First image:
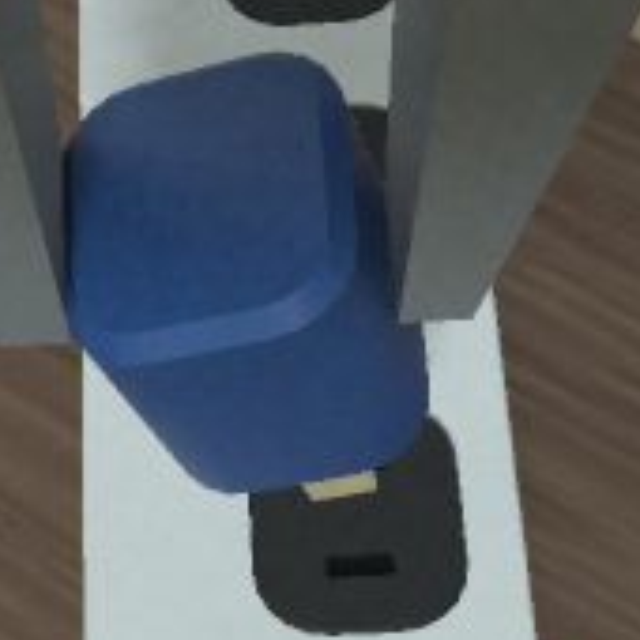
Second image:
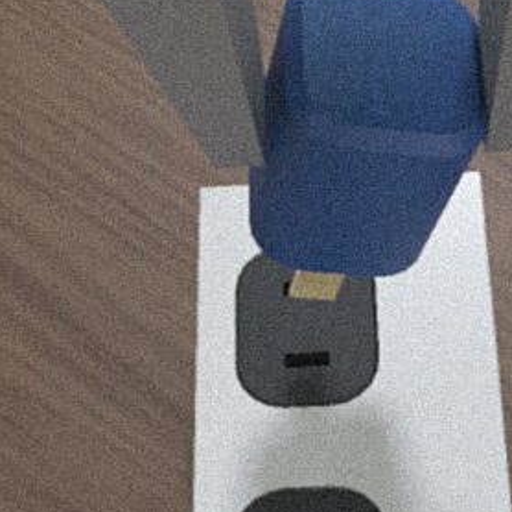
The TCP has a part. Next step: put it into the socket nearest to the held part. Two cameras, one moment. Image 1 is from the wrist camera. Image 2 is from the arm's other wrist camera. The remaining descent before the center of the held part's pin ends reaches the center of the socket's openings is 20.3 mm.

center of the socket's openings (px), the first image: (355, 512)
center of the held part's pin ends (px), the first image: (340, 431)
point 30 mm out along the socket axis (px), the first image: (366, 369)
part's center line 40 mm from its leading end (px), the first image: (216, 228)
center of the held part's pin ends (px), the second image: (310, 257)
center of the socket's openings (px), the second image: (305, 323)
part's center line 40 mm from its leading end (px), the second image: (378, 81)
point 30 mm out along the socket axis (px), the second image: (289, 232)
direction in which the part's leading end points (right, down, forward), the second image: [-0.19, 0.47, 0.86]
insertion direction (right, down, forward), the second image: [0.09, 0.42, 0.90]
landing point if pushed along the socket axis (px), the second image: (319, 316)
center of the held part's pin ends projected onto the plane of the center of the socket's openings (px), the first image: (335, 522)
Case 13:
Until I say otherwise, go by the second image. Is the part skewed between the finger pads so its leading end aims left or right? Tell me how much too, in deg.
left, 16°
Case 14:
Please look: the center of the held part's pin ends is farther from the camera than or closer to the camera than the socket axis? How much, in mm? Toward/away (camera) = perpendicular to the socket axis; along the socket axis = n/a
farther, 0.8 mm
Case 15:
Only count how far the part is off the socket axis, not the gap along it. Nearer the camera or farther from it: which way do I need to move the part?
Nearer the camera.
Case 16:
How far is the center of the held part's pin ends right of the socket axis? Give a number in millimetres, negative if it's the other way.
+2.4
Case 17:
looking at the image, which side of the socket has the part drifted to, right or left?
right
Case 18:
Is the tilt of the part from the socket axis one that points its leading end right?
no
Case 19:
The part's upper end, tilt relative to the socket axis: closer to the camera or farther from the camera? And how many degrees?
farther, 1°
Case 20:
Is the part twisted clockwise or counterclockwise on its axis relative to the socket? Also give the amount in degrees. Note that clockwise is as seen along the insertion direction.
0°
